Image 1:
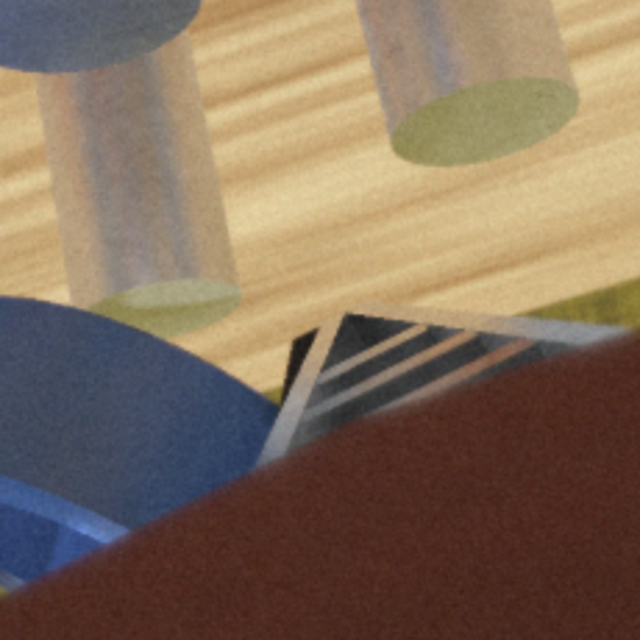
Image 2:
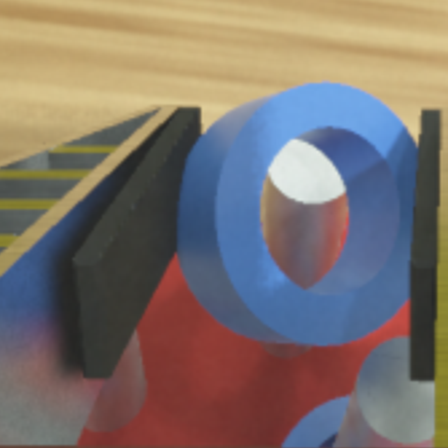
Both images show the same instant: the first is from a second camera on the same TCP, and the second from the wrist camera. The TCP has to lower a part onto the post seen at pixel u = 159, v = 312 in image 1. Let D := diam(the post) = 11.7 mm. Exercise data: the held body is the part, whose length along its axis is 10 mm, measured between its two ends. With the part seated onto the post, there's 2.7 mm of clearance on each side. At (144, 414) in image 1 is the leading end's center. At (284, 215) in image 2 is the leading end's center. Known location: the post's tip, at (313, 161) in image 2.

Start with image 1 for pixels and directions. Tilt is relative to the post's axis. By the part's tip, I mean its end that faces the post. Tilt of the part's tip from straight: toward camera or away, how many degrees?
Away, 6°
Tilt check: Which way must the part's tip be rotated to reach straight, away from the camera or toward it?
The tip must be rotated 6° toward the camera.
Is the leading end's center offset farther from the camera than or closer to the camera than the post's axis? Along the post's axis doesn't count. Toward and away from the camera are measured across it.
closer
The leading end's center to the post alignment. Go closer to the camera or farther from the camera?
farther
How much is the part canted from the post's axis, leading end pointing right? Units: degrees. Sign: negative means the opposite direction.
34
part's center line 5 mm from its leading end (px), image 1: (108, 488)
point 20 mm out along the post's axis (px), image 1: (210, 597)
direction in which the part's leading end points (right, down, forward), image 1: [0.35, -0.80, 0.48]
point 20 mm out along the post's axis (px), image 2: (326, 76)
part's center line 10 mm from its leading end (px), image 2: (332, 209)
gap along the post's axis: 11 mm
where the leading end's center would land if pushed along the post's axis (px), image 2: (279, 254)
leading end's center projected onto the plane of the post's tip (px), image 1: (115, 249)
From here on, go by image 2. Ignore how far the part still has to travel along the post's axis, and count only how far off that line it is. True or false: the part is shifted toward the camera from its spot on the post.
True
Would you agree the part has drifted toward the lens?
Yes
